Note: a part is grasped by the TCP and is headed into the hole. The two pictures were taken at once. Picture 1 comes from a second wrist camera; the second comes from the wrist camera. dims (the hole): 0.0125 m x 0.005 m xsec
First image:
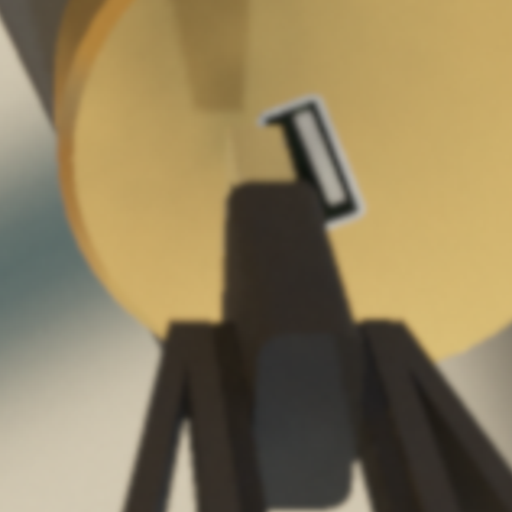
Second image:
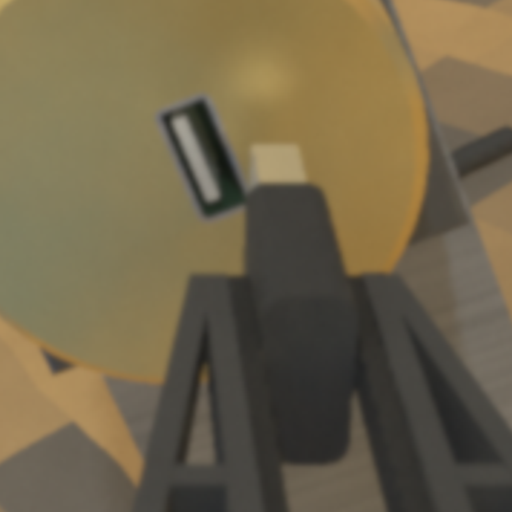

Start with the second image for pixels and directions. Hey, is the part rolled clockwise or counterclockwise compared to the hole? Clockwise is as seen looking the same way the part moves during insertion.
Clockwise

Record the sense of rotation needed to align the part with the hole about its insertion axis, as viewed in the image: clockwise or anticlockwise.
anticlockwise

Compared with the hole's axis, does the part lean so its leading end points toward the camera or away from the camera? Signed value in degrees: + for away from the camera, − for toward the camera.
0

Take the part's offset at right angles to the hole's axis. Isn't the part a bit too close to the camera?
No

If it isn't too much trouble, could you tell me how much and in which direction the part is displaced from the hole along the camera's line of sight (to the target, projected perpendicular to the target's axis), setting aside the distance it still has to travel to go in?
2.6 mm away from the camera
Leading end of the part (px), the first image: (250, 187)
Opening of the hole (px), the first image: (312, 165)
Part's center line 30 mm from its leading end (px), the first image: (298, 389)
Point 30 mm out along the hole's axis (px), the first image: (370, 352)
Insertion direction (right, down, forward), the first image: [-0.02, -0.46, 0.89]
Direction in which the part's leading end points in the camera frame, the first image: [-0.02, -0.46, 0.89]
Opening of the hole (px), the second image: (204, 159)
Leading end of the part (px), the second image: (272, 201)
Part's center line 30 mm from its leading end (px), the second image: (302, 355)
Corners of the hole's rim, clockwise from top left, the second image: (158, 114), (204, 96), (249, 202), (204, 219)
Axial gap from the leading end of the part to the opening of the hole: 6.8 mm
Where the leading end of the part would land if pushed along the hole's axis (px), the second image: (267, 173)
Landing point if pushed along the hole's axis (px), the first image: (241, 151)
